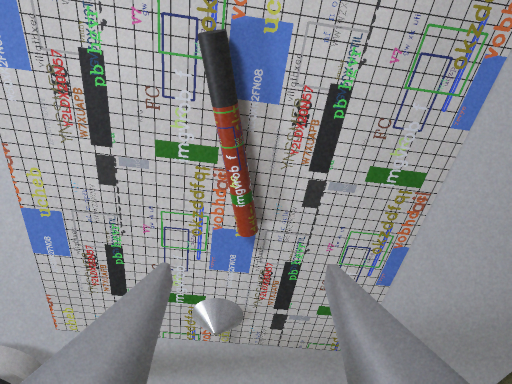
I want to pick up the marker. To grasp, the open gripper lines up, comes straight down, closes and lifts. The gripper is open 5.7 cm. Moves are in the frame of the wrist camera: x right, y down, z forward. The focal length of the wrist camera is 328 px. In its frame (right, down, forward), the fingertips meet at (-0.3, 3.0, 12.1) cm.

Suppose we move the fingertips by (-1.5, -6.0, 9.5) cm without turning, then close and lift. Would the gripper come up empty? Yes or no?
No

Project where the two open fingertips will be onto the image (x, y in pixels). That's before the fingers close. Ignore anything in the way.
(185, 146) and (271, 147)

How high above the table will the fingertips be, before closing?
0.8 cm

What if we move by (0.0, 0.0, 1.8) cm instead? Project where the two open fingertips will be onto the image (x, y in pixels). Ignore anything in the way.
(182, 262) and (316, 263)

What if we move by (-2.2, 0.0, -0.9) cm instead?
(100, 279) and (267, 280)

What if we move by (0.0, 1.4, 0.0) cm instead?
(171, 310) and (325, 311)

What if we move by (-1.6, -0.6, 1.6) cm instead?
(142, 249) and (278, 250)
